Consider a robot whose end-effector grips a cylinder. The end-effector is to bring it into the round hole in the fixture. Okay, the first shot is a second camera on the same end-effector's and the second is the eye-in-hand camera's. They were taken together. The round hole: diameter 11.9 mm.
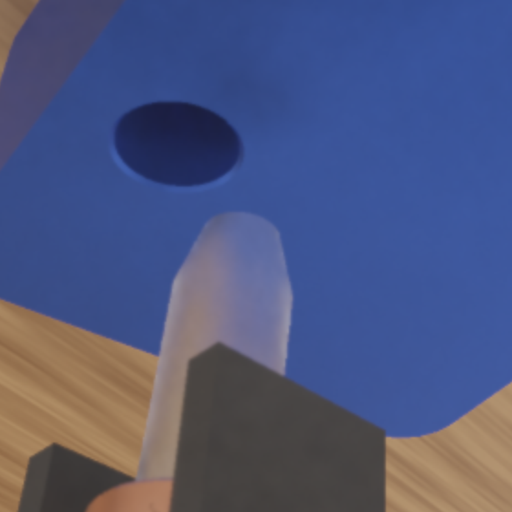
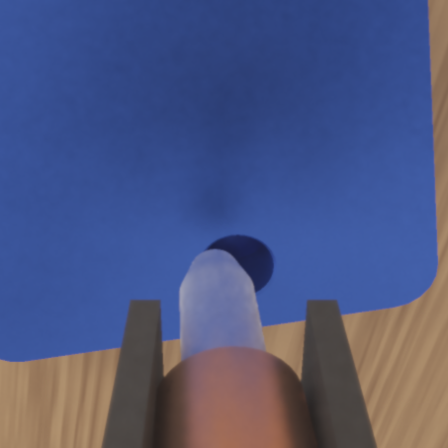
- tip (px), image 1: (241, 235)
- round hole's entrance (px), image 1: (176, 148)
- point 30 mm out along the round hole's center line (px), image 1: (131, 433)
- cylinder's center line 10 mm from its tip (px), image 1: (227, 330)
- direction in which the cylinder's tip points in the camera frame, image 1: [0.05, -0.73, 0.68]
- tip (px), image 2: (214, 269)
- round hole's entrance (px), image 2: (237, 268)
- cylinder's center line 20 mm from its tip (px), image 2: (224, 361)
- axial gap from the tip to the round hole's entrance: 9.2 mm
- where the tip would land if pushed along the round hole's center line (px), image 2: (214, 237)
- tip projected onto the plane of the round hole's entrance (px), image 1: (249, 159)

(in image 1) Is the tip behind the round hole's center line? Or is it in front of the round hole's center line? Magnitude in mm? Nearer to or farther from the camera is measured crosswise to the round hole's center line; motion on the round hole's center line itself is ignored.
0.3 mm behind

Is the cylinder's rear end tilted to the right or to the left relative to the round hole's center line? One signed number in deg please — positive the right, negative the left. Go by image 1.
-2.2

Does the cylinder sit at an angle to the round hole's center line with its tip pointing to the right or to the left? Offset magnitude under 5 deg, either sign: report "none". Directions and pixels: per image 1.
none

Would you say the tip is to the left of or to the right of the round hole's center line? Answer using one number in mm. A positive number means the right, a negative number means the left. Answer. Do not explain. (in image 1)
6.9

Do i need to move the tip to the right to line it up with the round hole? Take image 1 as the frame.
no

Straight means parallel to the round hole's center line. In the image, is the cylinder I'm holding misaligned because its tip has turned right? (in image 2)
No

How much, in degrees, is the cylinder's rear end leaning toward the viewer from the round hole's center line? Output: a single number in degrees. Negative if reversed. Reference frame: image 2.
-0.1
